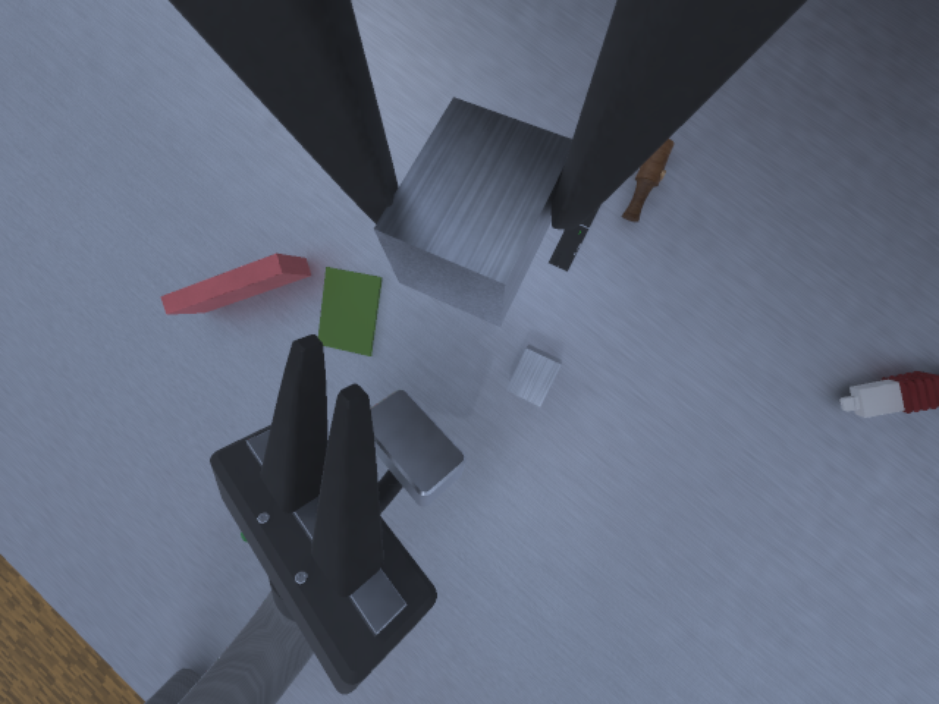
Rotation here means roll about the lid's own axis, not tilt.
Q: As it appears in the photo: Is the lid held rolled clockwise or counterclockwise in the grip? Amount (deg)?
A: 26 degrees clockwise
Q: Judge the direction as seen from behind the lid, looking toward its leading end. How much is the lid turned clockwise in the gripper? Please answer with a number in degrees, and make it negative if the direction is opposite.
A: 26
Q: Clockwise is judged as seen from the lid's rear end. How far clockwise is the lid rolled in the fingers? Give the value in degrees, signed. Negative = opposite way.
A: 26
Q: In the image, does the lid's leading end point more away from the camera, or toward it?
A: Away
